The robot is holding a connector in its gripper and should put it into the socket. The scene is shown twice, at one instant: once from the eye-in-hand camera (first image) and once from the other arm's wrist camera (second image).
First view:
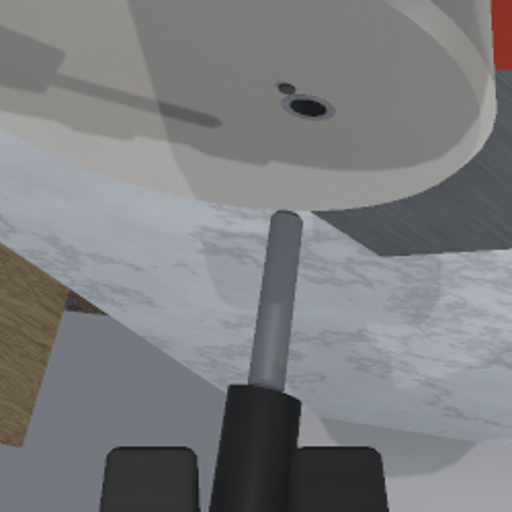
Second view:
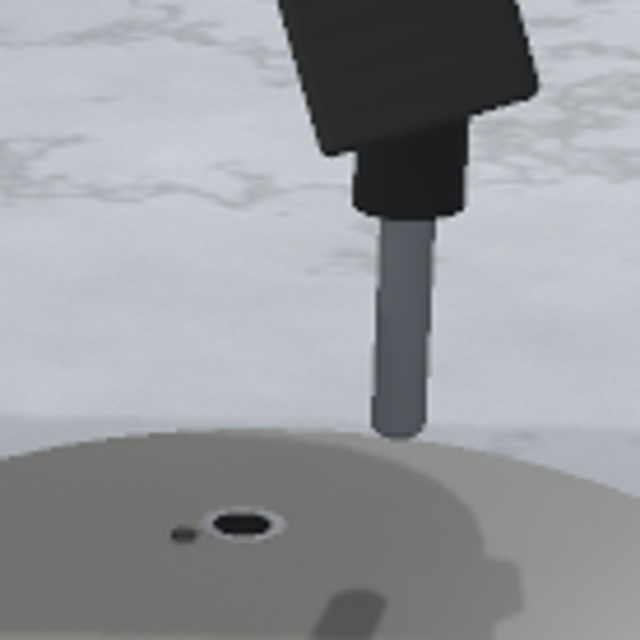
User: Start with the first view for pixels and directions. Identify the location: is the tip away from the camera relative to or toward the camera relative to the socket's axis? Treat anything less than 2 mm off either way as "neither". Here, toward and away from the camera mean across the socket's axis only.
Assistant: away

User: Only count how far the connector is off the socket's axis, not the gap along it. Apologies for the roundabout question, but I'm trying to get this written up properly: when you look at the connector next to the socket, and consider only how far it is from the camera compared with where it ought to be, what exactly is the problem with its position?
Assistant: It's too far from the camera

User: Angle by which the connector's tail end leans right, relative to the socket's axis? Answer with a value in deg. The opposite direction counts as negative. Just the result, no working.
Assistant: 0

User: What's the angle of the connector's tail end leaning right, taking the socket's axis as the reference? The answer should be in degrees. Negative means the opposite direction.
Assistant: 0

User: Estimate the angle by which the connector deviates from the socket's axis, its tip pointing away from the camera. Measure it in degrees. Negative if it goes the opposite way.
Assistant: 0
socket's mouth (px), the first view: (308, 107)
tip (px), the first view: (287, 214)
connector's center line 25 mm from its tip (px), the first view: (253, 481)
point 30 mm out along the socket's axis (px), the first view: (270, 420)
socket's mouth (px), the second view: (242, 524)
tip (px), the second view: (397, 432)
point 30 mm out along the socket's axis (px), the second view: (250, 154)
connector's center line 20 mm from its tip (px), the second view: (409, 178)
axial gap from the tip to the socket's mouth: 9 mm
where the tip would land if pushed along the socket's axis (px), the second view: (392, 535)
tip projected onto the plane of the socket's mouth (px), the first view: (296, 145)
